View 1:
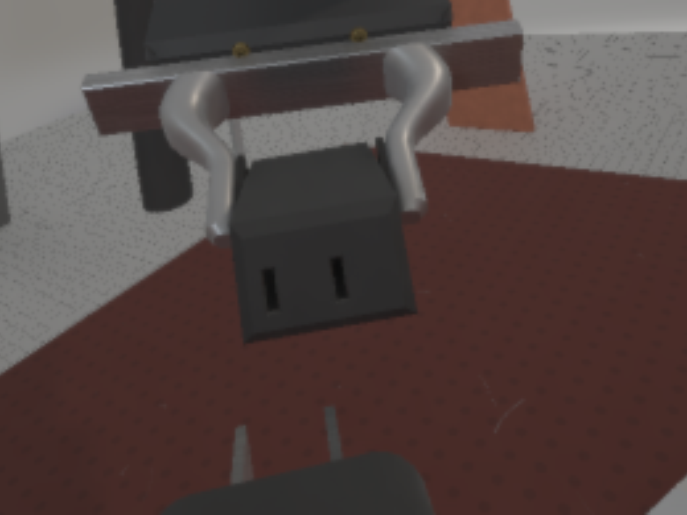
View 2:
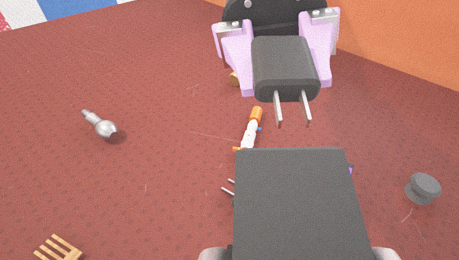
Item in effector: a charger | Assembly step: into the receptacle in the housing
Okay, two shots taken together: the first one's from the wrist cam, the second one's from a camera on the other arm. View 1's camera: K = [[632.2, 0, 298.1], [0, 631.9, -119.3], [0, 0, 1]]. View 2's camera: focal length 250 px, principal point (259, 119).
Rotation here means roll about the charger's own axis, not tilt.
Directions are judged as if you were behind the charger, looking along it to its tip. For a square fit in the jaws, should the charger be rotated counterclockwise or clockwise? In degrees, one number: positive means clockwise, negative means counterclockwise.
+10
